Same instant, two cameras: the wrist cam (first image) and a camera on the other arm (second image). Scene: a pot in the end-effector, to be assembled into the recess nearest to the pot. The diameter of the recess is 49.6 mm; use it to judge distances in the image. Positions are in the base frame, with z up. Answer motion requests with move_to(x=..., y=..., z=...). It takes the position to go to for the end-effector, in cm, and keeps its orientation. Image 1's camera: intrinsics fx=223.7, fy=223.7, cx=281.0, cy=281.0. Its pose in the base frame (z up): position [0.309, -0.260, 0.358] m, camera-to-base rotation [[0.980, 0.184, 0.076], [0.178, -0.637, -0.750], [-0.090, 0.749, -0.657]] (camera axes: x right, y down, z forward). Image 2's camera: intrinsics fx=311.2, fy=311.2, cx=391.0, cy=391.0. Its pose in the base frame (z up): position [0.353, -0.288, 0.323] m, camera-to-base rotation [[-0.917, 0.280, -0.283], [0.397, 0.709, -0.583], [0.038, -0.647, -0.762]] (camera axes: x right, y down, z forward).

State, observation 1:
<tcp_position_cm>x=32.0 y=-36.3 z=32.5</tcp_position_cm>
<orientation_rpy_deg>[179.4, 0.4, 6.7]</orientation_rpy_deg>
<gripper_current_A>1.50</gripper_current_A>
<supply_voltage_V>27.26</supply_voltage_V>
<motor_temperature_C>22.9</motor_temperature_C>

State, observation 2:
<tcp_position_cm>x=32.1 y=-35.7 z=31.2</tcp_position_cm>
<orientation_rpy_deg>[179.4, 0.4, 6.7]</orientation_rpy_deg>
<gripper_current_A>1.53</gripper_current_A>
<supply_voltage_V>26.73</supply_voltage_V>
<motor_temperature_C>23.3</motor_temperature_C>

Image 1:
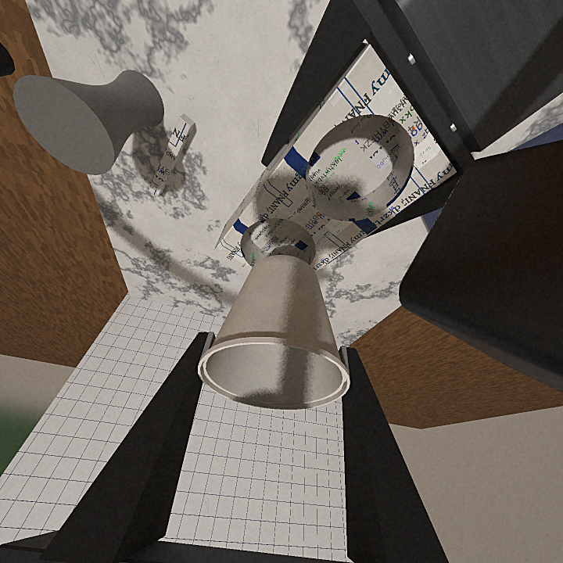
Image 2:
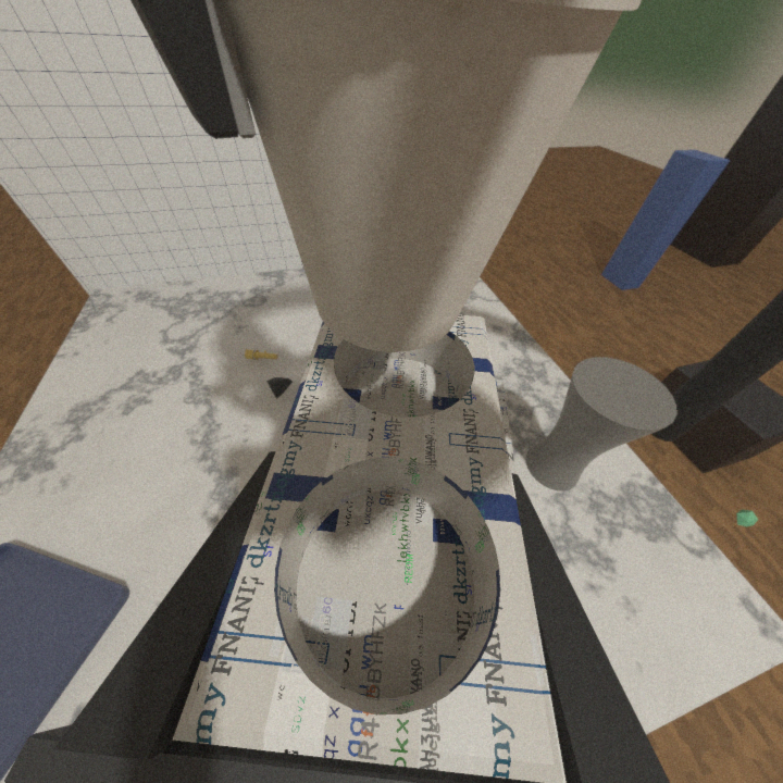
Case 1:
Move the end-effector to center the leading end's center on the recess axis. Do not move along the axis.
move_to(x=31.5, y=-35.4, z=31.2)

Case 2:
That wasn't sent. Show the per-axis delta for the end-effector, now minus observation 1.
x=0.1 y=0.6 z=-1.3
